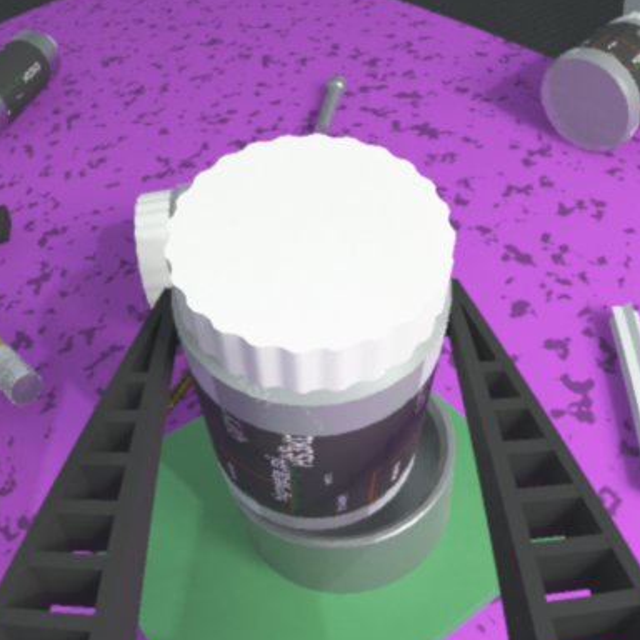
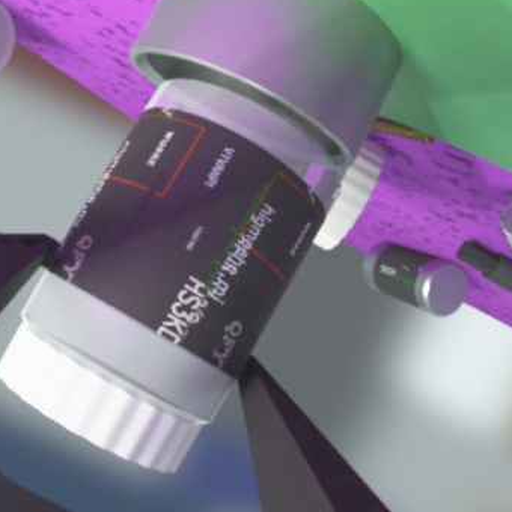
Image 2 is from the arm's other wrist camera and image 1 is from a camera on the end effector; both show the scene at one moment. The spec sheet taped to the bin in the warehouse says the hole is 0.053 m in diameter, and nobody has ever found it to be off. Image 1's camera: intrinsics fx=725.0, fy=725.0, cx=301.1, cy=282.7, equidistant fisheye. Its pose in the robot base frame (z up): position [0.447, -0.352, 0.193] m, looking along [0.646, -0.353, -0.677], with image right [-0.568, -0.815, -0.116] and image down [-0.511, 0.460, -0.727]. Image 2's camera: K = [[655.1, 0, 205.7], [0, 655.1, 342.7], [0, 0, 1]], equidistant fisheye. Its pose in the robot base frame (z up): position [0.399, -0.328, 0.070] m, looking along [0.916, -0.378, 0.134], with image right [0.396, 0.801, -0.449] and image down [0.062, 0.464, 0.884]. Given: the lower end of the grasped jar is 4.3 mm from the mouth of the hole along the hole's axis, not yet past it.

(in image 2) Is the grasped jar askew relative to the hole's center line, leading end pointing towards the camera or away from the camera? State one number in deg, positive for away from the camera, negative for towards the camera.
10
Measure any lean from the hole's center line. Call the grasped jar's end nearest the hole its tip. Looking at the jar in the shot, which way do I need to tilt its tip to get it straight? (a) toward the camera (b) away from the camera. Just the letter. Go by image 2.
a
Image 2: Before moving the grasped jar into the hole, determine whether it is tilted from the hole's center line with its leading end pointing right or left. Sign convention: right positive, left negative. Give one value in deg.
4
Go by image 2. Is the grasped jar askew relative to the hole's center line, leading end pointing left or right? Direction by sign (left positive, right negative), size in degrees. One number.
-4
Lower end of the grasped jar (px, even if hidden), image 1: (315, 437)
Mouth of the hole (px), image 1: (338, 443)
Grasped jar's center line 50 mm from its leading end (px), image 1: (312, 326)
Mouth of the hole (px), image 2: (239, 111)
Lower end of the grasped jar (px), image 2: (251, 136)
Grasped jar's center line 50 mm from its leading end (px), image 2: (146, 314)
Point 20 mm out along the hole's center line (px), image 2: (202, 183)
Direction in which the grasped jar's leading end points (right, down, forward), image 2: [0.50, -0.87, 0.04]
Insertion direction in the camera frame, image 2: [0.45, -0.88, -0.13]
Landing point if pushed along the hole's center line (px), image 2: (259, 121)
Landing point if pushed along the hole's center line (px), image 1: (317, 446)
